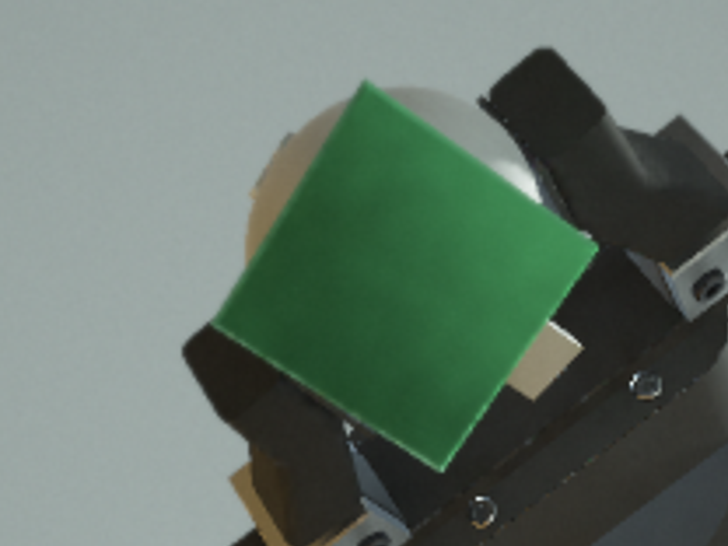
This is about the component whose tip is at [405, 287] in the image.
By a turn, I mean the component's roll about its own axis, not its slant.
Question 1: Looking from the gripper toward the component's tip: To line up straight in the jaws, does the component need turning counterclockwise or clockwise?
Counterclockwise

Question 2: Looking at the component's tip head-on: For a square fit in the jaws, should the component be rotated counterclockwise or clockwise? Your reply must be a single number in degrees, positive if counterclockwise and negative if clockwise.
-17

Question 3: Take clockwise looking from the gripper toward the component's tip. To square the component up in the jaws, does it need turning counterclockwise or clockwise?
Counterclockwise

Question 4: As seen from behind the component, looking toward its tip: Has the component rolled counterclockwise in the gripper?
No
